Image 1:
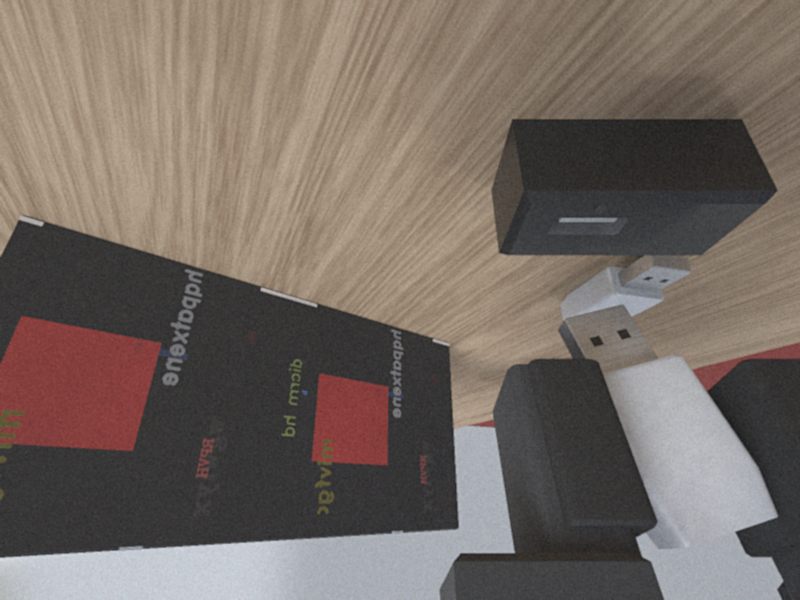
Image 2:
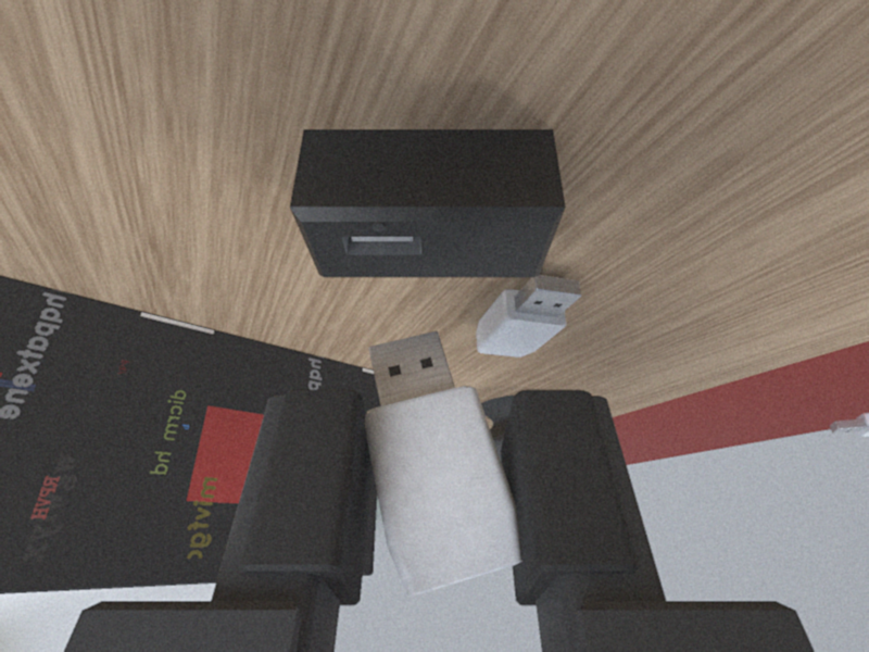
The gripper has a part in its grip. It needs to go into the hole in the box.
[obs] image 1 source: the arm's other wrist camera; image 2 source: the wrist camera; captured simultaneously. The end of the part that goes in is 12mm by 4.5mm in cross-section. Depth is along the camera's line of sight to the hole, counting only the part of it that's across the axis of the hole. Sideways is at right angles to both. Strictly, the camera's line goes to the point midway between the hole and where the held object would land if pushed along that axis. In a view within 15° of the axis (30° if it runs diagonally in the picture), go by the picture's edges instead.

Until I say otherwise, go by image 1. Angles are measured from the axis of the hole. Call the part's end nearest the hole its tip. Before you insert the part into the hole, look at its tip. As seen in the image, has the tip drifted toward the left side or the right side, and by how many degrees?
The left side, 16 degrees
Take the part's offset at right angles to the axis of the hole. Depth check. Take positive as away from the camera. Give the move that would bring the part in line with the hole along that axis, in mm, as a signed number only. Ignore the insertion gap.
-12
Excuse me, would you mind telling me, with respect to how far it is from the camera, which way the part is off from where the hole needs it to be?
Too far from the camera
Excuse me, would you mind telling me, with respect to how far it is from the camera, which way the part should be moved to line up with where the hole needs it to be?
Nearer the camera
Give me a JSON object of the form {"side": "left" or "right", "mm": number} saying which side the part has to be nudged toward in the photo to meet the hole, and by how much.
{"side": "right", "mm": 3}
